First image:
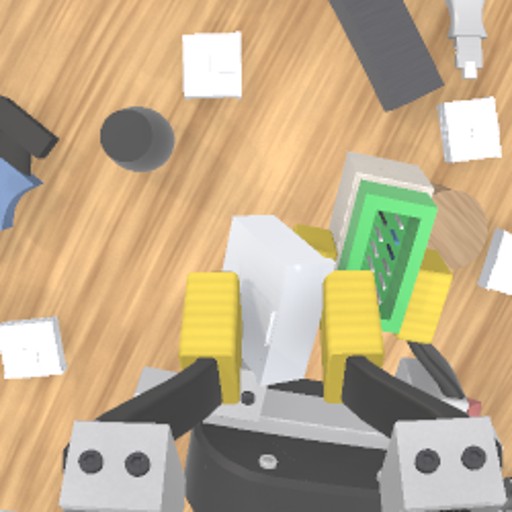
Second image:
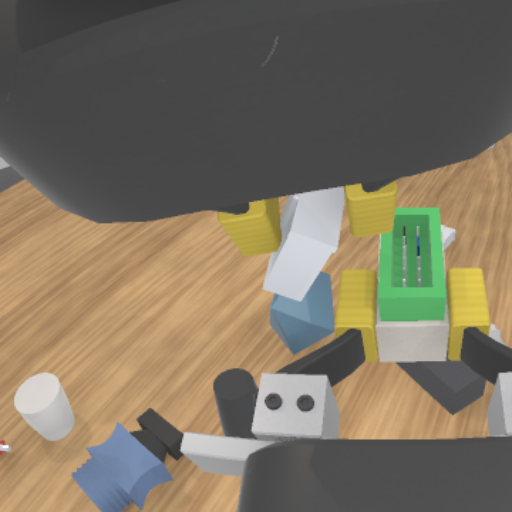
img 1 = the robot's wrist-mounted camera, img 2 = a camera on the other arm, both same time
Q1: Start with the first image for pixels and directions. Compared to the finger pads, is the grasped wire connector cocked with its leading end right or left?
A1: left
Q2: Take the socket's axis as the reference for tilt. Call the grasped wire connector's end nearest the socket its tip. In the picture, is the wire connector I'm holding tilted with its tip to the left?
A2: Yes
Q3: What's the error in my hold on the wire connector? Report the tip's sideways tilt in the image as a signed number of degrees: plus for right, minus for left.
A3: -28°
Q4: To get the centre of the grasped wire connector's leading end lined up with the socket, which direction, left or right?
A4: right
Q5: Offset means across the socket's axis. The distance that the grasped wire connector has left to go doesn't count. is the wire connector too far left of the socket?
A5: yes
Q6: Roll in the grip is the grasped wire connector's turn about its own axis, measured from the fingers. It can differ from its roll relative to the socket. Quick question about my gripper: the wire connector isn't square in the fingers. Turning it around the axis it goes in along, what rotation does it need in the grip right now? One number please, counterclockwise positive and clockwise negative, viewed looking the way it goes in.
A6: 14°
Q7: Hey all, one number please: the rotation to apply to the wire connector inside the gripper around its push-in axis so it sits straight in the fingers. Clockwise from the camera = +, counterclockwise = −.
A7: -14°
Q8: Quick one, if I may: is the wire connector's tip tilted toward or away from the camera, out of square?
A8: Toward
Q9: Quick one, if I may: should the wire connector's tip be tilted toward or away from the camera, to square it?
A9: Away
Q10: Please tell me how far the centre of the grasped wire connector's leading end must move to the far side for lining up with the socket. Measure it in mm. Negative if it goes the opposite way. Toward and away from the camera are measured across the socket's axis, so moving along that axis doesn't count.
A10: 6.0
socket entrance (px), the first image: (383, 267)
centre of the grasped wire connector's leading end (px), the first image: (242, 268)
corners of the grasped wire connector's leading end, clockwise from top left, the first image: (232, 215), (273, 214), (250, 316), (212, 320)
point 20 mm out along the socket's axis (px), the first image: (397, 305)
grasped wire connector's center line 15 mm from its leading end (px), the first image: (272, 300)
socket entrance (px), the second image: (411, 248)
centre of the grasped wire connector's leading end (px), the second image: (290, 255)
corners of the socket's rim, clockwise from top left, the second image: (392, 215), (429, 214), (432, 287), (390, 287)
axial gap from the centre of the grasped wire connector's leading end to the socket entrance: 3.5 mm
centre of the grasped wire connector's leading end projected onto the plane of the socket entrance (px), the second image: (292, 263)
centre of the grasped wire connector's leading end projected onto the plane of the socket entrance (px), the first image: (242, 262)
